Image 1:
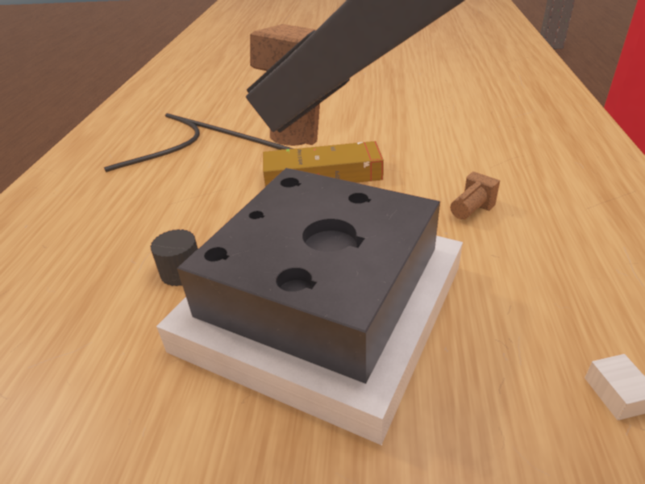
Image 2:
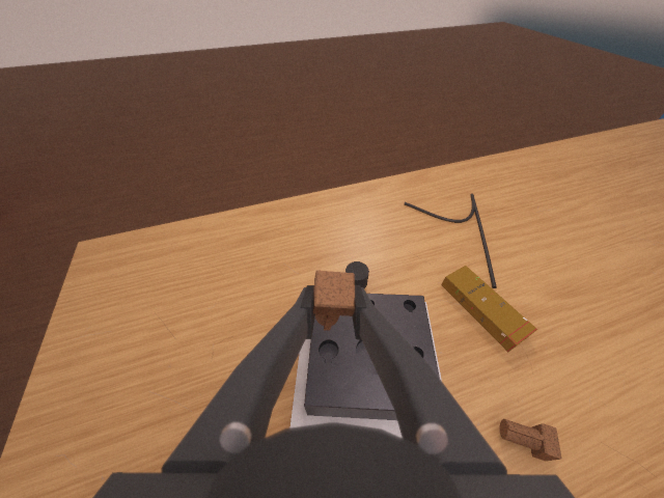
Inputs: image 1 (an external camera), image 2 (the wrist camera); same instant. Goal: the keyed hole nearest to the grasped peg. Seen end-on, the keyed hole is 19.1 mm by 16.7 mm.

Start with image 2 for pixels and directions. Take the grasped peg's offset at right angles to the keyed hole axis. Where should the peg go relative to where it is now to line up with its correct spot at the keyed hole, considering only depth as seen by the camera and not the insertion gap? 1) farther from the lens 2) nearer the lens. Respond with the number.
1
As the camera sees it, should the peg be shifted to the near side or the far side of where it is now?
the far side
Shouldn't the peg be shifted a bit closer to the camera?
No
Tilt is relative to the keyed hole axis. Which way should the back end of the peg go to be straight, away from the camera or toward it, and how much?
Away from the camera, 5 degrees.
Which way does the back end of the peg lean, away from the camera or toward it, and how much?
Toward the camera, 5 degrees.
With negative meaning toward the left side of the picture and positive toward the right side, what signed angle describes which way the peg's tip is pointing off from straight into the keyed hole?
-8°
